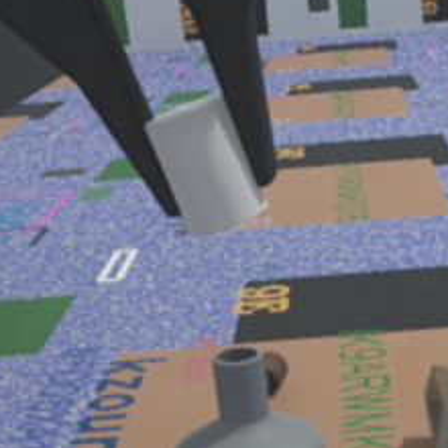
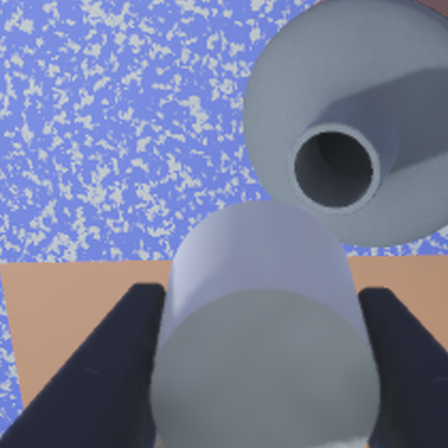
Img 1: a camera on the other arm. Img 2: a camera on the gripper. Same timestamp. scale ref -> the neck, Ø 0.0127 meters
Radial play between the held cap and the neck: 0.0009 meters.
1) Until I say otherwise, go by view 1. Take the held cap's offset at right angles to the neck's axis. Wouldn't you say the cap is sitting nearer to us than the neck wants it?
No

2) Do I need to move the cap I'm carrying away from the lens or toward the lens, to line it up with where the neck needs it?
I need to move it toward the lens.

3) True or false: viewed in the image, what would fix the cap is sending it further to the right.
False

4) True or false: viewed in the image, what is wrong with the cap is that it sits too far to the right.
True

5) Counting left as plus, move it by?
2 mm

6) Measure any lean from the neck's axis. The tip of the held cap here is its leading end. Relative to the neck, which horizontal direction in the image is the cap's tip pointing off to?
Right

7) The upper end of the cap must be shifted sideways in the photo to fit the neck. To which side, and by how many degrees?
Right, 15°
